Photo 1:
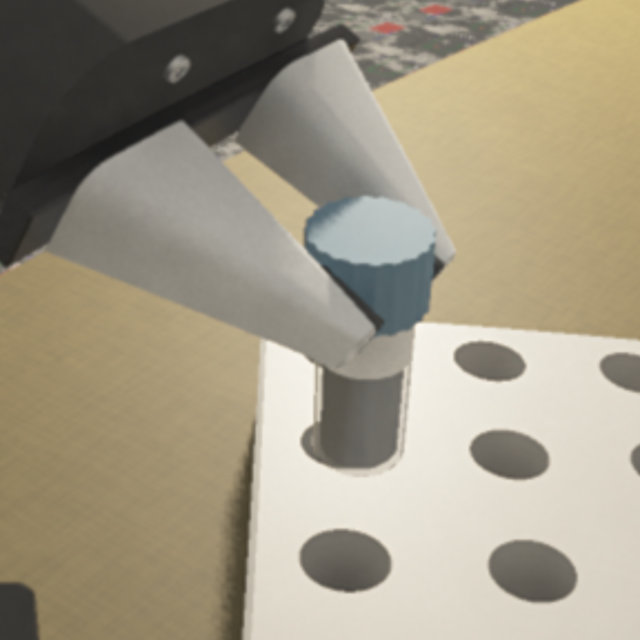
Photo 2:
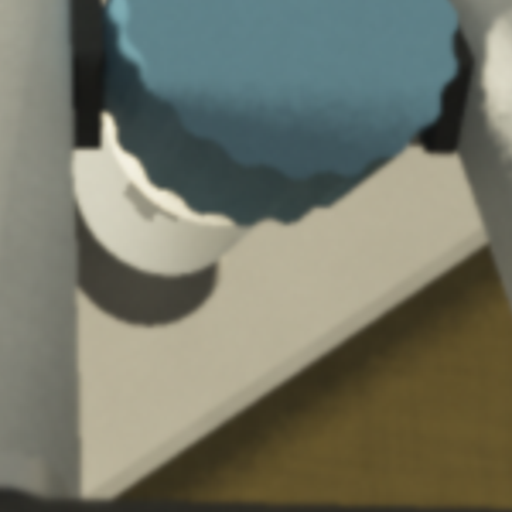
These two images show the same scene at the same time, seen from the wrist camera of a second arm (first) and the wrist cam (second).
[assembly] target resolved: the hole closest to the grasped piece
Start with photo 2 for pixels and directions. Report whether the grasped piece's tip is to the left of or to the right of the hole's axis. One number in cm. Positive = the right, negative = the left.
-0.02
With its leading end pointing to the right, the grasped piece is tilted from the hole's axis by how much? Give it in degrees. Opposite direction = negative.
-5
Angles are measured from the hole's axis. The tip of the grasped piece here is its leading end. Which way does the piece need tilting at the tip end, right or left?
Right
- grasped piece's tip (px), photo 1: (358, 448)
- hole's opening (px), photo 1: (345, 559)
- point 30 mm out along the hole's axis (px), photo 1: (359, 447)
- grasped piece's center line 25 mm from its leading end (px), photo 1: (364, 347)
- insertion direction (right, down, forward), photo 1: [0.01, 0.73, 0.68]
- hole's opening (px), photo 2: (144, 233)
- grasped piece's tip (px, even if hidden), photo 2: (162, 177)
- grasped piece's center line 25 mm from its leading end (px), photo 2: (211, 108)
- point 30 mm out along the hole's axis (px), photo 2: (164, 174)
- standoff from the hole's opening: 2.95 cm
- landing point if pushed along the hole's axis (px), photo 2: (143, 235)
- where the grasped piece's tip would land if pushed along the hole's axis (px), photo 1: (345, 559)
